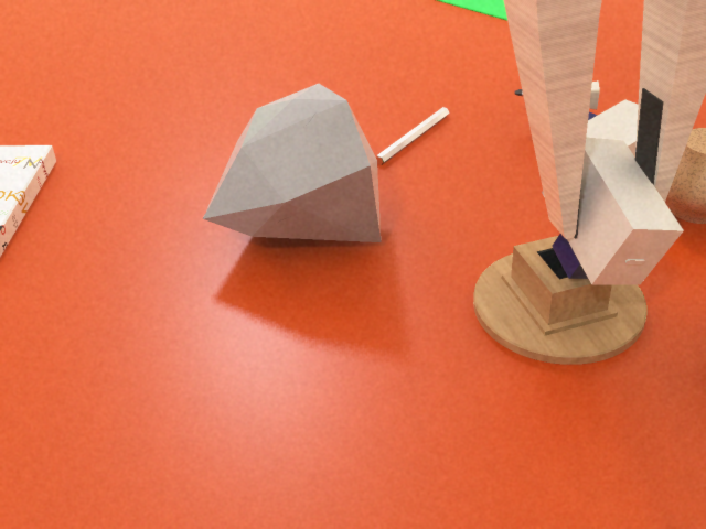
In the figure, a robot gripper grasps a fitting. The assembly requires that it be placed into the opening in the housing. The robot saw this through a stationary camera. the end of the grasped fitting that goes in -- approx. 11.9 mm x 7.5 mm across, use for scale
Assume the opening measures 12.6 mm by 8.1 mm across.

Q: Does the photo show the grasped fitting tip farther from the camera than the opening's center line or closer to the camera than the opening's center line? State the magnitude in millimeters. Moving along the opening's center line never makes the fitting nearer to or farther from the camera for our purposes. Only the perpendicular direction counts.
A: 4.3 mm closer

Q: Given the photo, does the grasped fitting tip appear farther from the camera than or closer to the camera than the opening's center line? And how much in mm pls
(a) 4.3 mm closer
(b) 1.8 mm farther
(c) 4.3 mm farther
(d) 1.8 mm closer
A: a

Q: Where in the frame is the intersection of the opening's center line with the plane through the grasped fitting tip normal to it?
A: [563, 252]

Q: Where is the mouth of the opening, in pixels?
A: [562, 261]

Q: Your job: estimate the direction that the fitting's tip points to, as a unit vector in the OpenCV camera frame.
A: [-0.31, 0.67, 0.68]

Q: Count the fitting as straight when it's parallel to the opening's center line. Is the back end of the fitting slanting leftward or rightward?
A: It slants rightward.

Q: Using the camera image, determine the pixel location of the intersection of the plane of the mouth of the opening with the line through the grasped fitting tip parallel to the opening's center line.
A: [570, 272]

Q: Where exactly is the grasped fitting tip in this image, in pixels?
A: [571, 262]

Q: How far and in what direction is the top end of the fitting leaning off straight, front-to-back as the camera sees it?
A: 3° toward the camera

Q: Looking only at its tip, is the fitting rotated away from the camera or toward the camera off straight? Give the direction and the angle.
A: Away from the camera, 3°

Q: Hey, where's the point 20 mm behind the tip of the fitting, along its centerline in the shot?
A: [607, 211]

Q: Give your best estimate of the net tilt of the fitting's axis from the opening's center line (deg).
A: 21
